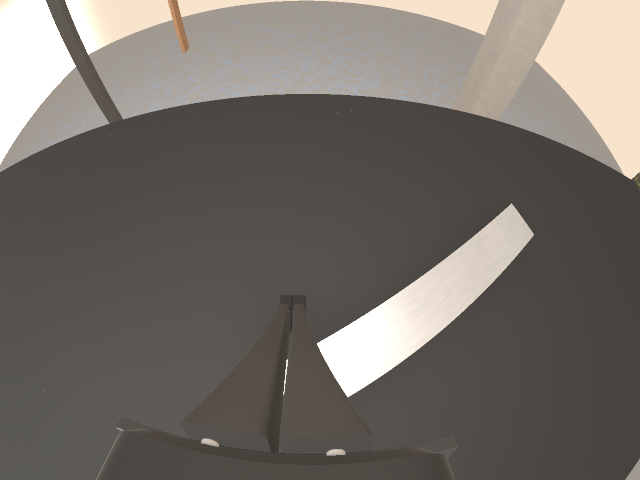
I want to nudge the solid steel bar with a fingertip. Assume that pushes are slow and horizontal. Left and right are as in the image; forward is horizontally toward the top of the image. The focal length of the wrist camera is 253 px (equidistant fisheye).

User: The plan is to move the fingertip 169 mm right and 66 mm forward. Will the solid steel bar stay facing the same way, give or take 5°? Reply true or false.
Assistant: true
